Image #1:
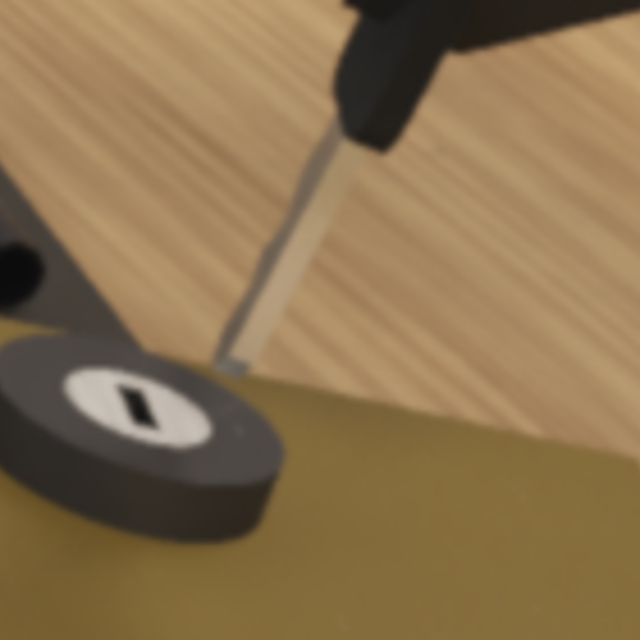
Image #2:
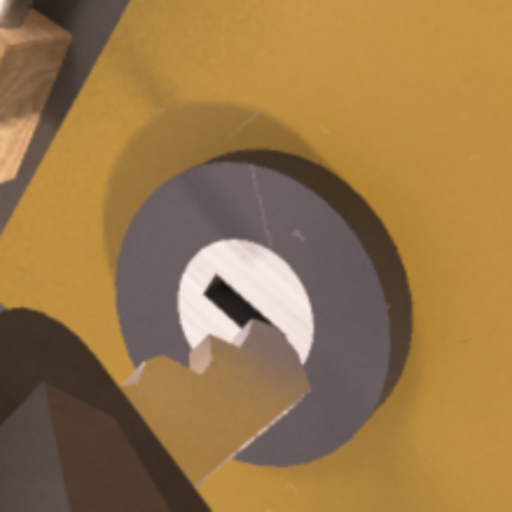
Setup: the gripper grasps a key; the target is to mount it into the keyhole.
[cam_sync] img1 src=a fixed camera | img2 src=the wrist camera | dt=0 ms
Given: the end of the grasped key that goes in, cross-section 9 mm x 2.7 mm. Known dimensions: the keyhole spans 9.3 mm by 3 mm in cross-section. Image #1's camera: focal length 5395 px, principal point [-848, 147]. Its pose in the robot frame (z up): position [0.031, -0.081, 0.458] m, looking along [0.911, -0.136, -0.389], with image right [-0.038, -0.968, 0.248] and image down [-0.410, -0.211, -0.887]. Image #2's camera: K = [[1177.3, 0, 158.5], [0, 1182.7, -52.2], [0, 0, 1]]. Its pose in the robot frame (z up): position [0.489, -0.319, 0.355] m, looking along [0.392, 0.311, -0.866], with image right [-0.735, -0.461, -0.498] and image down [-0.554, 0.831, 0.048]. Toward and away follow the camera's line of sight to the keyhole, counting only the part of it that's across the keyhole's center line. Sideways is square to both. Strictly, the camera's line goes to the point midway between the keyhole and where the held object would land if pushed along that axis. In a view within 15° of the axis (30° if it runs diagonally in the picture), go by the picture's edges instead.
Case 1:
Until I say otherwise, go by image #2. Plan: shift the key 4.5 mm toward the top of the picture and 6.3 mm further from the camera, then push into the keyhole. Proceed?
Not yet. Swing the key's back end 2.6° toward the bottom of the picture and 7.1° further from the camera, pivoting on its leading end. Roll it 9.7° anticlockwise, as seen from its back end. Then make that move, and push it straight in.
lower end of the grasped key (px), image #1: [224, 369]
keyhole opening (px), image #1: [137, 407]
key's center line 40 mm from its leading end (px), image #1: [410, 17]
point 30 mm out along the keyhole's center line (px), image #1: [235, 141]
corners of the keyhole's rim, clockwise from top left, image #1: [114, 383], [142, 389], [161, 431], [133, 425]
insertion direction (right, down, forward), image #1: [-0.25, 0.89, 0.39]
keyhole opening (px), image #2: [243, 314]
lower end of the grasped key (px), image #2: [278, 349]
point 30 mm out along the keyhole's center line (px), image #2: [77, 435]
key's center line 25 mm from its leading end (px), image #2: [156, 432]
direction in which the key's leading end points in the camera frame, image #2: [0.44, 0.07, 0.89]
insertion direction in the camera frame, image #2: [0.50, -0.05, 0.87]
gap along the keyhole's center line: 8.7 mm
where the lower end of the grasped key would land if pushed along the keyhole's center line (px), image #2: [315, 318]
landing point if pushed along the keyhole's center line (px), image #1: [196, 445]
